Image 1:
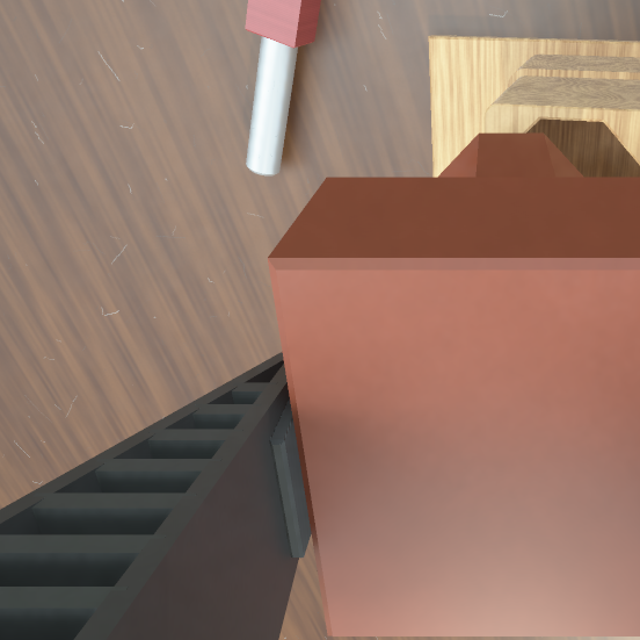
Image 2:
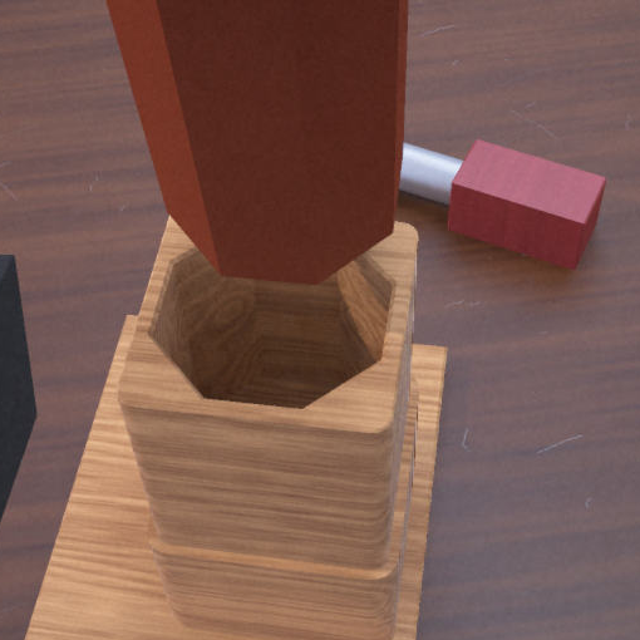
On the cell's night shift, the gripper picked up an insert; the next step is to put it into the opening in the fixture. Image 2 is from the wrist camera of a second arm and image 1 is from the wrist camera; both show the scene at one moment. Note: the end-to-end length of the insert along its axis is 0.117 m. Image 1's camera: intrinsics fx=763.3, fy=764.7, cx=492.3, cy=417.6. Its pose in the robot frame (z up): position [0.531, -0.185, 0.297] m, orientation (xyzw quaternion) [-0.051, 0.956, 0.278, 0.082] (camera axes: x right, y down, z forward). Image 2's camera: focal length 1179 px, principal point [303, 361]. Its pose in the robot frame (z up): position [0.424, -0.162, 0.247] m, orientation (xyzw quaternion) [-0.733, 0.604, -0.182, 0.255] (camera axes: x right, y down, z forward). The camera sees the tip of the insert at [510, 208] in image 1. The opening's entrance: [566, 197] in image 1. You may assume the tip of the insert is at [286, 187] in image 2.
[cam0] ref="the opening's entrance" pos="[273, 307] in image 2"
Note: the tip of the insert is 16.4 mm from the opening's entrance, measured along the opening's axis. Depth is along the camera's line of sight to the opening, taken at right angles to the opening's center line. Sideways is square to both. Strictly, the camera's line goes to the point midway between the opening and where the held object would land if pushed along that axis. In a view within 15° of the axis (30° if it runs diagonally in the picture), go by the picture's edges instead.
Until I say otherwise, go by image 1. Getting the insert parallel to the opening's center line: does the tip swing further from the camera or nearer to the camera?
nearer
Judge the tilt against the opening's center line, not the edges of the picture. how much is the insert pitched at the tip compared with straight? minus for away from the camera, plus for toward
-5°
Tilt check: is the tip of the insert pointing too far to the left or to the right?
left
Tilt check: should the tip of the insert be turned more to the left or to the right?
right
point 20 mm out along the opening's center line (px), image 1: [558, 220]
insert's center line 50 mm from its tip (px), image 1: [515, 280]
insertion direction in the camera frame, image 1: [0.18, -0.52, 0.83]
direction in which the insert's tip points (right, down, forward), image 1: [0.00, -0.52, 0.85]
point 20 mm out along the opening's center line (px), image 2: [265, 228]
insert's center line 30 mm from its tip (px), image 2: [272, 69]
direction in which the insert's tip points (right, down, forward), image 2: [0.05, 0.43, 0.90]
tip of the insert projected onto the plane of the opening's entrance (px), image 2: [291, 252]
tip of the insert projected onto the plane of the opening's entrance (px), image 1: [520, 190]
